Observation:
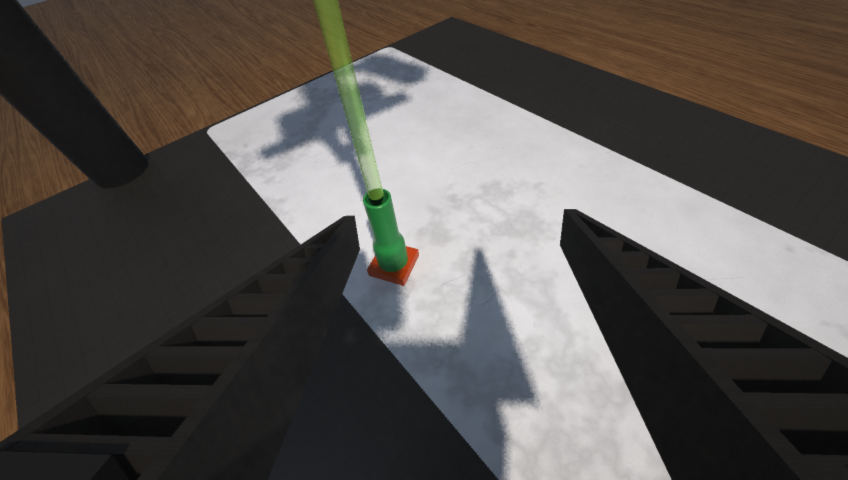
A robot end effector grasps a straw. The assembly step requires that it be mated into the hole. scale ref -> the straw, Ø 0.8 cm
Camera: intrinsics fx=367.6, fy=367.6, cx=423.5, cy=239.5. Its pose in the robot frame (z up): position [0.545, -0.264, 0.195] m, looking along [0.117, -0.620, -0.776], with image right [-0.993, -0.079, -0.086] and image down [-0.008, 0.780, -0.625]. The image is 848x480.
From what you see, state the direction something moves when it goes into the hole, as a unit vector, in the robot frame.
[0.00, 0.00, -1.00]

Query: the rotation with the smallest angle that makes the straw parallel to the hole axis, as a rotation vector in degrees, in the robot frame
[0, 0, 0]

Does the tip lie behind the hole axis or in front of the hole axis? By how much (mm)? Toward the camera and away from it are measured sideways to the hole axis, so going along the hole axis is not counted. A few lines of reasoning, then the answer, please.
Tip at (375, 194), hole at (376, 197)
Gap along the axis ≈ 2.2 mm
Pushed straight in, it lands at (376, 197)
Its miss has a component of 0.0 px away from the viewer
Scale that way ≈ 1.32 px/mm
Offset = 0.0 / 1.32 = 0.0 mm
=> 0.0 mm

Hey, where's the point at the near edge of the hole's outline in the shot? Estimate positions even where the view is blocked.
(378, 205)

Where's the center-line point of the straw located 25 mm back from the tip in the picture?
(365, 155)

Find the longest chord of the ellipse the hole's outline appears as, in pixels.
24

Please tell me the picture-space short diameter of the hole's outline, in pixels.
16

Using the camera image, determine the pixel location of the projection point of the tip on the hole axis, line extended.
(375, 194)
